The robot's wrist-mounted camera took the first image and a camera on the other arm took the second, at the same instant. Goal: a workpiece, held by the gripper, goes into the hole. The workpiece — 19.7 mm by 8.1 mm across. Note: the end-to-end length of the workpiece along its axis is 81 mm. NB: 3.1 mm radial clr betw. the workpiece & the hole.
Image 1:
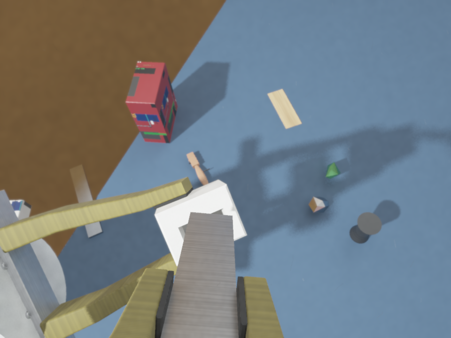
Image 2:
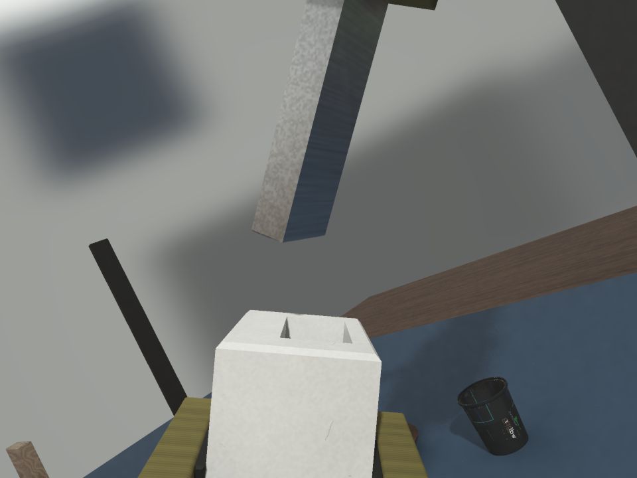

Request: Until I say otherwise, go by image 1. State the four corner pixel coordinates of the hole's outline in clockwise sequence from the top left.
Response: (177, 227), (223, 207), (233, 232), (188, 252)
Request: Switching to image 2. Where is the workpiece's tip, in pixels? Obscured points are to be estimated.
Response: (290, 233)
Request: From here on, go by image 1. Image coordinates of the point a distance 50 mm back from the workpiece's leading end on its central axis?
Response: (205, 284)
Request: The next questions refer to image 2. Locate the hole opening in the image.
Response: (316, 328)
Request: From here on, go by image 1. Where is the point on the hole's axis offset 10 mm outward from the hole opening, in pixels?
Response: (207, 234)
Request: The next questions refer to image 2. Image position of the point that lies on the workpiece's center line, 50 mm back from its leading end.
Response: (348, 5)
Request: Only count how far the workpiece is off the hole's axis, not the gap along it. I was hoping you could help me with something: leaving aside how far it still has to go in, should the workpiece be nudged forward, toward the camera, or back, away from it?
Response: forward
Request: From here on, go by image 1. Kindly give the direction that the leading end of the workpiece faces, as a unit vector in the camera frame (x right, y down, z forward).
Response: [0.00, -0.28, 0.96]
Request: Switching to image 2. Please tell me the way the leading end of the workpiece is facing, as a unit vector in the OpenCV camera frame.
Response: [-0.26, 0.94, 0.22]
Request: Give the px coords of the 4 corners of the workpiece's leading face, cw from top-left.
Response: (251, 231), (296, 225), (324, 236), (282, 243)
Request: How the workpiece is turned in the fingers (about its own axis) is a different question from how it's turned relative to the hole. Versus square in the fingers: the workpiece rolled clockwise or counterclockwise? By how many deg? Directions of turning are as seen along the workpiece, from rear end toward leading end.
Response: 0°
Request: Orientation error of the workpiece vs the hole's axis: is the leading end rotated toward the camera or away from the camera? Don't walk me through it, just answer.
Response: Away
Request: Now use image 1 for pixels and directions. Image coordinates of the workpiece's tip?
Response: (210, 221)
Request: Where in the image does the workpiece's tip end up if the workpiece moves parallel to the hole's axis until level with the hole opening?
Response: (207, 214)
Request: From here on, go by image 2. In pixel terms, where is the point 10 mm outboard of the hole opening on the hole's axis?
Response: (319, 283)
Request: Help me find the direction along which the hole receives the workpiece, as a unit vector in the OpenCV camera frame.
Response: [-0.08, 1.00, 0.01]
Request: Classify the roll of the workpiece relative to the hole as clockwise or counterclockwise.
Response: Clockwise
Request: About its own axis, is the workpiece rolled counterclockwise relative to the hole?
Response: No
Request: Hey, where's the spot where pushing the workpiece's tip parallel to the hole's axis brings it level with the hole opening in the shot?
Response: (282, 322)
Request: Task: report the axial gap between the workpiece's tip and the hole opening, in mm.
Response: 20.4 mm
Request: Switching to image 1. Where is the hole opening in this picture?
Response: (206, 229)
